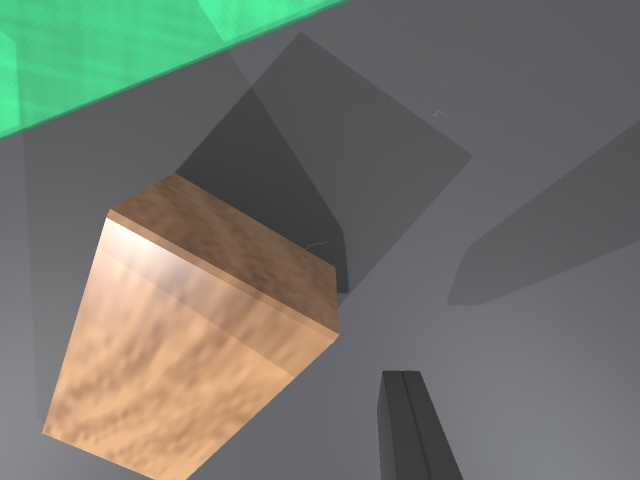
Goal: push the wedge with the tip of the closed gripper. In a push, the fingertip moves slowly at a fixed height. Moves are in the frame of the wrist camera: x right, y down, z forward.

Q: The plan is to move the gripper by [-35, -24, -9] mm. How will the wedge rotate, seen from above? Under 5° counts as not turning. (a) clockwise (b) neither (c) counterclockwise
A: c

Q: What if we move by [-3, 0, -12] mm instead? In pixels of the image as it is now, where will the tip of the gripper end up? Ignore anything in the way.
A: [393, 405]
